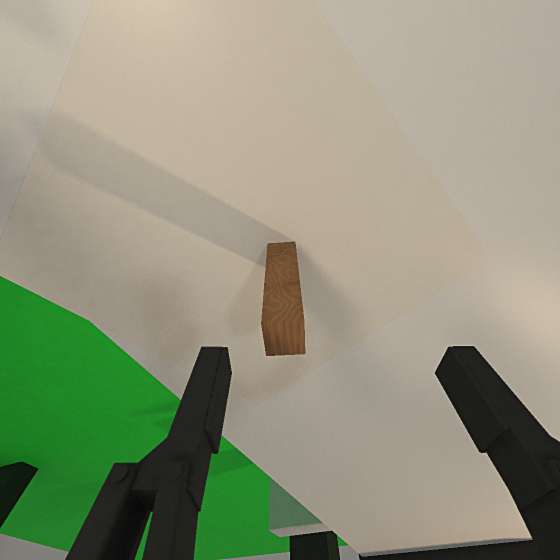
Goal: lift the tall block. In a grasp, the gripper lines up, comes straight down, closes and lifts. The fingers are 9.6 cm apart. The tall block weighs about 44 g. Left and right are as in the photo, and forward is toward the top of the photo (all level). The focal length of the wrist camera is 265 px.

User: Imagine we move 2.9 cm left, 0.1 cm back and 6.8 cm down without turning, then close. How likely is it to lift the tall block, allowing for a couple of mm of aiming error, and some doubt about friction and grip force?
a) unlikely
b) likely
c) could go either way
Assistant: c

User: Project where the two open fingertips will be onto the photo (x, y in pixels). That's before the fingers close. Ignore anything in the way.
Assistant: [202, 278] and [346, 278]

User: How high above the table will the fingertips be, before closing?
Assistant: 6.8 cm

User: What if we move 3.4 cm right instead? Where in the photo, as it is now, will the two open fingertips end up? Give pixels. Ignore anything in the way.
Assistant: [305, 359] and [515, 359]

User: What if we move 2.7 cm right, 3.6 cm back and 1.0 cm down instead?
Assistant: [287, 386] and [456, 386]

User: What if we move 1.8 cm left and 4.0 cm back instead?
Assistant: [204, 408] and [381, 407]

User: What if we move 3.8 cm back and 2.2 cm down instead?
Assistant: [242, 371] and [401, 370]
